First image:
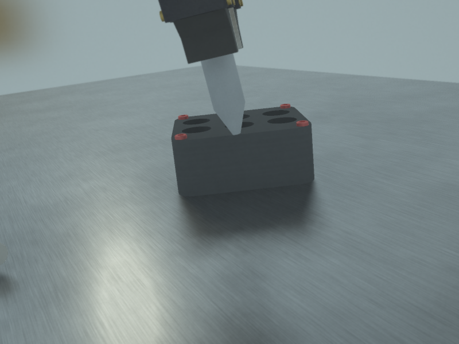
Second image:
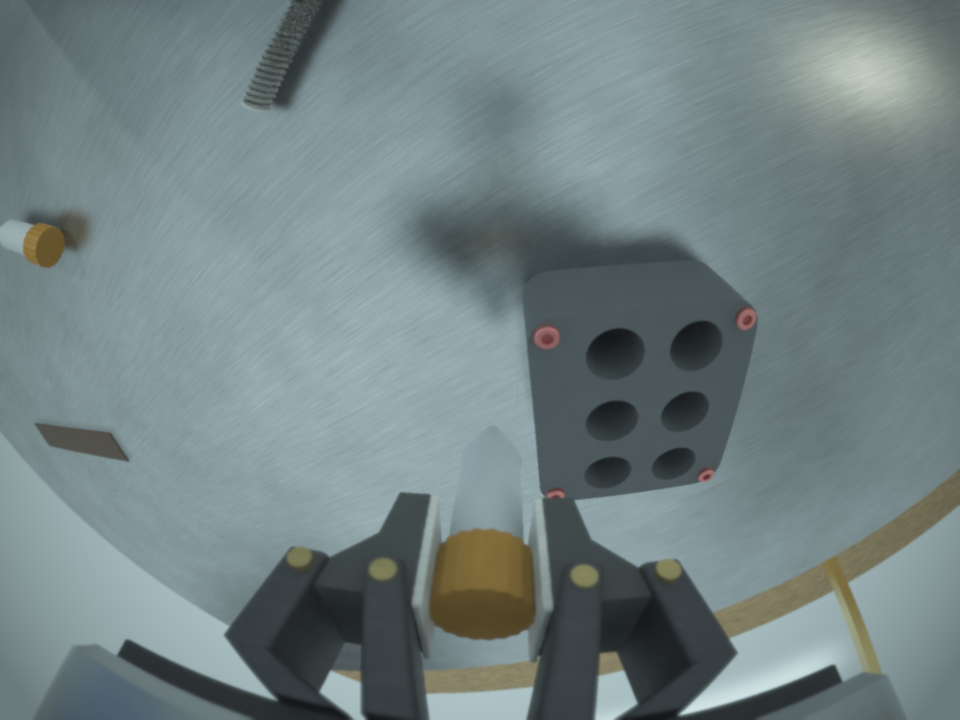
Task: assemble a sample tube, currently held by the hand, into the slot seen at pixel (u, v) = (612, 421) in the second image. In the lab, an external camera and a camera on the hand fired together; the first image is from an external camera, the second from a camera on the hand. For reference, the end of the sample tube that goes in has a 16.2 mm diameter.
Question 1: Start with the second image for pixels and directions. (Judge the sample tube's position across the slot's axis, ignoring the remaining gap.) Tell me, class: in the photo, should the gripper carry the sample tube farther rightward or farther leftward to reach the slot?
It should carry it farther rightward.
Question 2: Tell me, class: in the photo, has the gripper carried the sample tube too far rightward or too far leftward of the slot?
It has carried it too far leftward.
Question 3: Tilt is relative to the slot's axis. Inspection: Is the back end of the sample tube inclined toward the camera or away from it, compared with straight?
The back end is inclined 9° toward the camera.
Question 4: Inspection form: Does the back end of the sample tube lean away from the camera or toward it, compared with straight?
The back end leans 9° toward the camera.
